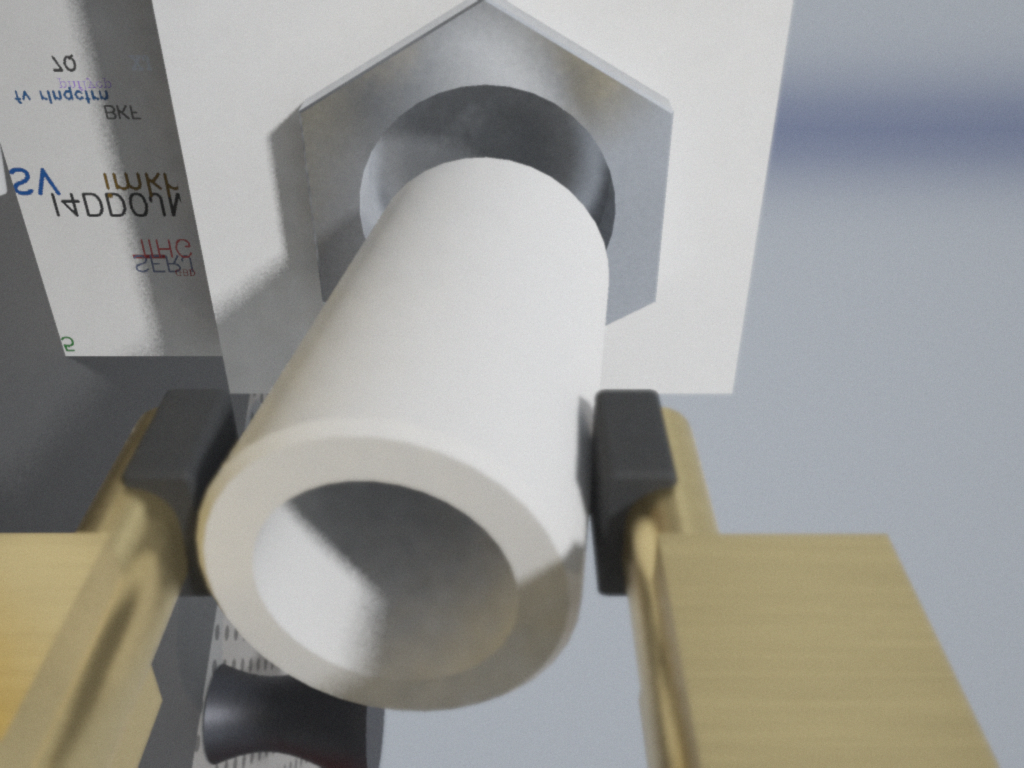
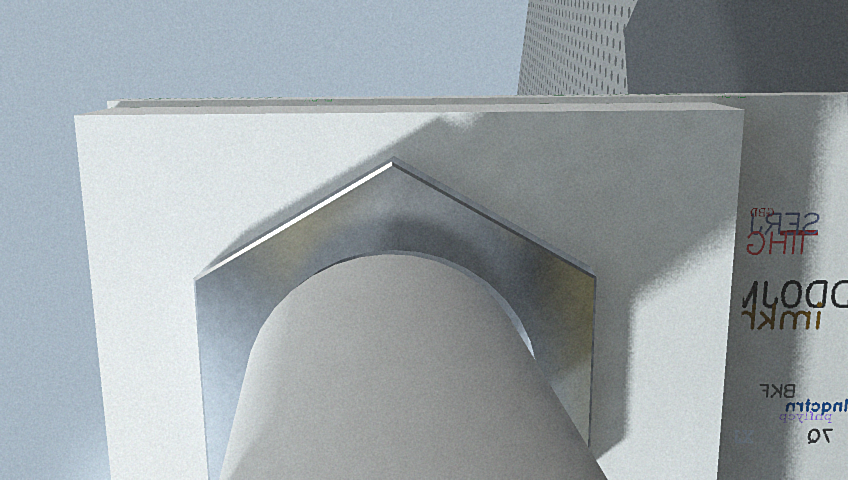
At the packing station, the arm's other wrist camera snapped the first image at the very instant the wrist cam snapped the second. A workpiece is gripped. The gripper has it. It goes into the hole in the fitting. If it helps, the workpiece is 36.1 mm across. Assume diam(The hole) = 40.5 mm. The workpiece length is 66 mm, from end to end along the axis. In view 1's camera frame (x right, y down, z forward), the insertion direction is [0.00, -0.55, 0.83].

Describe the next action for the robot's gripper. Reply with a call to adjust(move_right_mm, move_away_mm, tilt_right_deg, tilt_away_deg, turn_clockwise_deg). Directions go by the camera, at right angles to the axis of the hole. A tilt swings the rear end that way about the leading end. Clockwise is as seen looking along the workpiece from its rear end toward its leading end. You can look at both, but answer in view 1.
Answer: adjust(-0.6, -4.7, 7, 1, 0)
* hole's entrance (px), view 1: [487, 213]
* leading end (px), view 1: [488, 274]
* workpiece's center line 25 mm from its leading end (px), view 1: [460, 358]
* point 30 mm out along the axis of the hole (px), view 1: [482, 304]
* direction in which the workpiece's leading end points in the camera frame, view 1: [0.12, -0.53, 0.84]
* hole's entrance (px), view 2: [395, 387]
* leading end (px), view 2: [388, 390]
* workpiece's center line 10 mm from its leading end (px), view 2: [393, 426]
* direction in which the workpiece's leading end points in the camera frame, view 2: [-0.11, -0.25, 0.96]
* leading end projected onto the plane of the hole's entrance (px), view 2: [393, 356]
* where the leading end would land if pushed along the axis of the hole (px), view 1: [489, 240]
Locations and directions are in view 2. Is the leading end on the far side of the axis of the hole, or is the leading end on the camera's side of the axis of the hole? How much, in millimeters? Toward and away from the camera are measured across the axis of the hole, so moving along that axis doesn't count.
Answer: 5 mm to the camera's side
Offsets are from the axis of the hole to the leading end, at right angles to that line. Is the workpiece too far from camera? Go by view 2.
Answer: No
